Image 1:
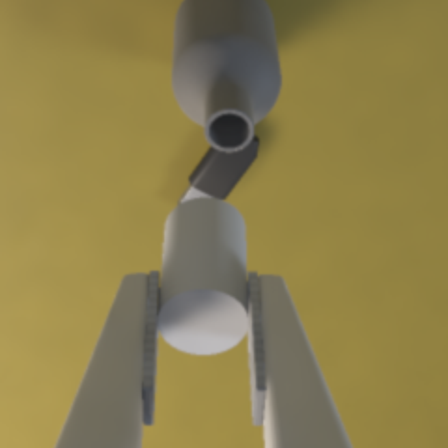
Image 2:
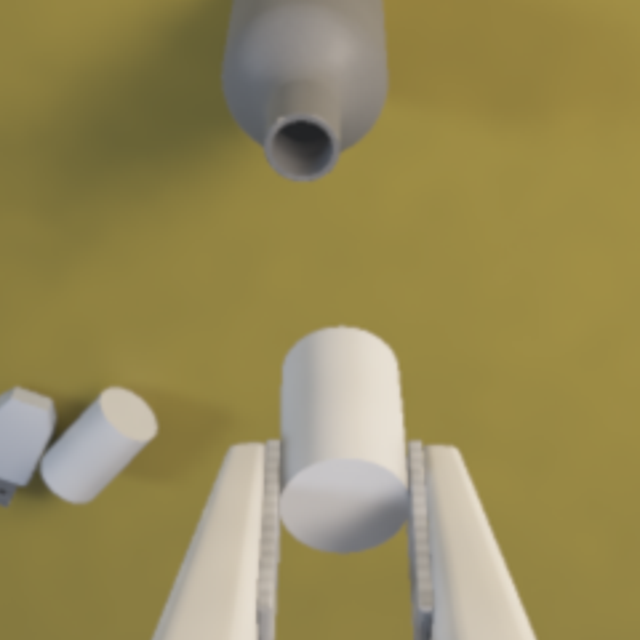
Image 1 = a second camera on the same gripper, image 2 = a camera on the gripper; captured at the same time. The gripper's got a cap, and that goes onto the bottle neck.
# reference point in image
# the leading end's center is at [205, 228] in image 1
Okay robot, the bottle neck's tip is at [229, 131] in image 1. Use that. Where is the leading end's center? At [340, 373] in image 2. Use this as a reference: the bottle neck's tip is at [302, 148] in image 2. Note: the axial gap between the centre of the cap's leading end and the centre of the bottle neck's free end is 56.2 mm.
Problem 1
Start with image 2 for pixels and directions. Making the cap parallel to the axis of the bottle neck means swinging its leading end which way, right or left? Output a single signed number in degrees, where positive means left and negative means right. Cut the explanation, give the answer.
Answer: -1
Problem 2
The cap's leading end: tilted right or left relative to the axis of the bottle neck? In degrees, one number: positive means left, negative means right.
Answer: 1
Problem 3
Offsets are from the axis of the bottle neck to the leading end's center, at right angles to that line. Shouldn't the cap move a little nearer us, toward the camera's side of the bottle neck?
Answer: Yes
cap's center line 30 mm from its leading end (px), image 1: [203, 322]
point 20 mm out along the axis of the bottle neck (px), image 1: [231, 171]
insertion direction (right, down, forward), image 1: [-0.04, -0.64, 0.76]
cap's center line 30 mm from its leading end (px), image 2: [344, 505]
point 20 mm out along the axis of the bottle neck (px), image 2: [299, 203]
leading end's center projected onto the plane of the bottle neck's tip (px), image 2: [339, 192]
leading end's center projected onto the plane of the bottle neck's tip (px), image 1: [204, 102]
